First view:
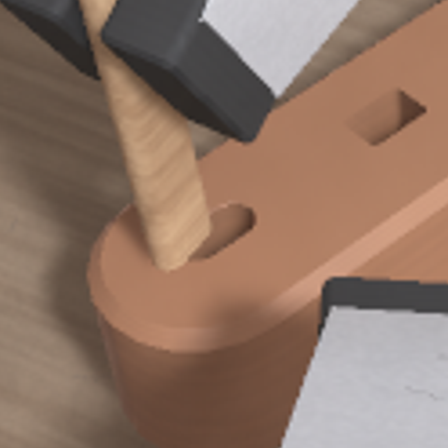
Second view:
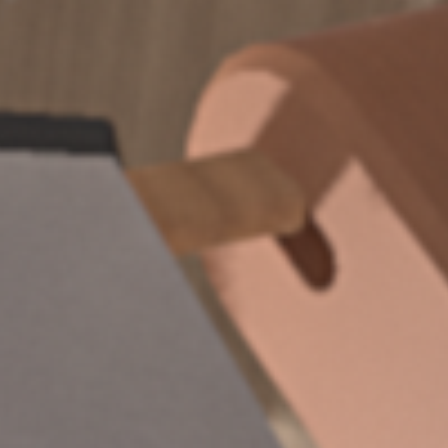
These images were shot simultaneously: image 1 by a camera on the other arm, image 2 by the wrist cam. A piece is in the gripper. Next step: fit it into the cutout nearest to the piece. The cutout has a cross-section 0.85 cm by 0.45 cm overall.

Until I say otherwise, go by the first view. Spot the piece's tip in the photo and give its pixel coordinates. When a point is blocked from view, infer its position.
[181, 242]
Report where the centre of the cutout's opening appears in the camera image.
[215, 230]
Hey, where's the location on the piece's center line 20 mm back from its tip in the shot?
[142, 88]
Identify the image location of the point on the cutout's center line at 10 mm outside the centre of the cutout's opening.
[201, 156]
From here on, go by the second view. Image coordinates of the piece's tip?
[271, 188]
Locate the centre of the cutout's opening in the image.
[297, 234]
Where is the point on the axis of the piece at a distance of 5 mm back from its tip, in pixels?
[208, 201]
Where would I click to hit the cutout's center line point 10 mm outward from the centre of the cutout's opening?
[170, 267]
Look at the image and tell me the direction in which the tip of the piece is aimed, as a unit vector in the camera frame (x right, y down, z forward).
[0.88, -0.16, 0.44]
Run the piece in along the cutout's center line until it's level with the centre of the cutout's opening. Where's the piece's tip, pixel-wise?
[275, 187]
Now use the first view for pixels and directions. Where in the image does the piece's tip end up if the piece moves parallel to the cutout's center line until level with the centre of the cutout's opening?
[182, 244]
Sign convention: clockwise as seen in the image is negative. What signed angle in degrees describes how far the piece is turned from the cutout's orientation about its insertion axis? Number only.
16
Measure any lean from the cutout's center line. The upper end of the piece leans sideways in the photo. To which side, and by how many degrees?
Left, 2°
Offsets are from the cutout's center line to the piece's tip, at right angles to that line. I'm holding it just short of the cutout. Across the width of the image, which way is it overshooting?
To the left.
